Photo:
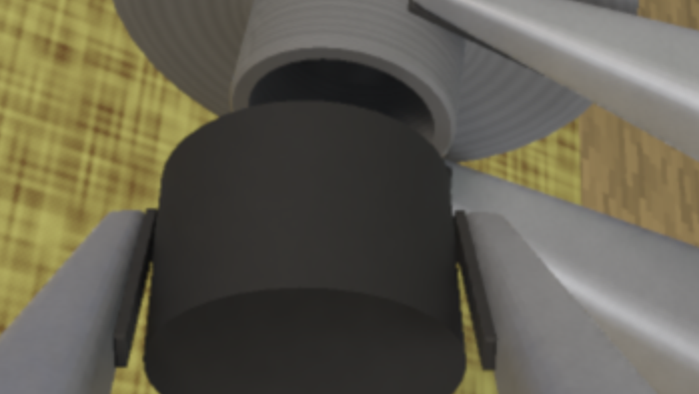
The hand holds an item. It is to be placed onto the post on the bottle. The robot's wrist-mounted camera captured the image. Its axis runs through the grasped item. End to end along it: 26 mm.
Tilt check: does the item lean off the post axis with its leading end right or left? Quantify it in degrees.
left, 9.5°

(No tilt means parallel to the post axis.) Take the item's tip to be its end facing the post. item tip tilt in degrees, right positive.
-9.5

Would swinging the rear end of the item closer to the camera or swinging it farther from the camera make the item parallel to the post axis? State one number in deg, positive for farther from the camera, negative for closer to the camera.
+1.2

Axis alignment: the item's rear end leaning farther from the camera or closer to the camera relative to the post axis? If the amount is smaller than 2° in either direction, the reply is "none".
none

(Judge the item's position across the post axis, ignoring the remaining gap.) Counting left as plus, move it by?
-2.9 mm

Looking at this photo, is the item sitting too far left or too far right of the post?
It's sitting too far left.
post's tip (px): [340, 120]
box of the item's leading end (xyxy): [161, 99, 449, 263]
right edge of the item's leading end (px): [447, 197]
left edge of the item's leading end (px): [161, 179]
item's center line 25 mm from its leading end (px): [304, 364]
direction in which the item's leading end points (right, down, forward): [0.01, -0.73, 0.68]

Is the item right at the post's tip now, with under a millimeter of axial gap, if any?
no
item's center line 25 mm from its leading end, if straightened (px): [269, 362]
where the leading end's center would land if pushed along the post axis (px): [319, 117]
